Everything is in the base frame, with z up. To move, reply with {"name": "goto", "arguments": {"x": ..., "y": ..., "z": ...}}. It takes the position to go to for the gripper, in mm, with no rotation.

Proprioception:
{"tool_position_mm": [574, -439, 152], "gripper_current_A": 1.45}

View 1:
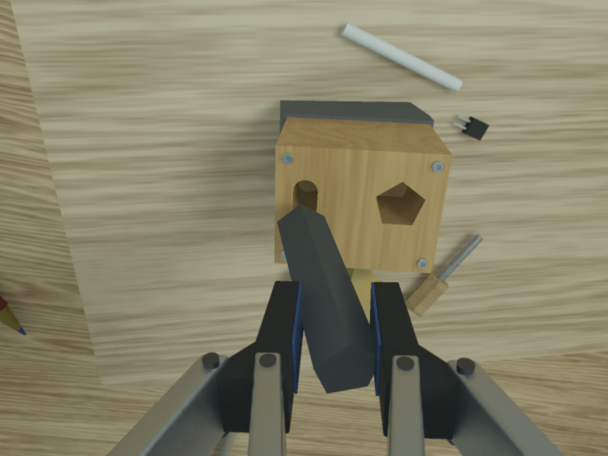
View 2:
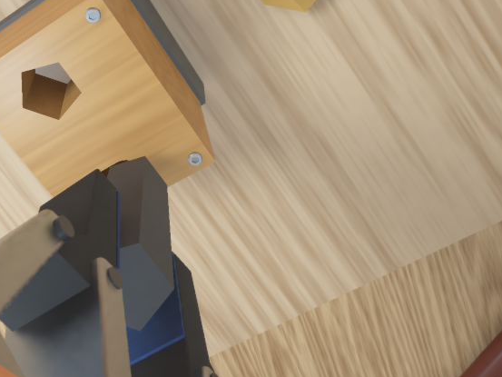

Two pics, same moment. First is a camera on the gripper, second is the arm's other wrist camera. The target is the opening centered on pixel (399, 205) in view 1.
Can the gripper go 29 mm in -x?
{"name": "goto", "arguments": {"x": 545, "y": -439, "z": 152}}
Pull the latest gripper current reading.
1.45 A
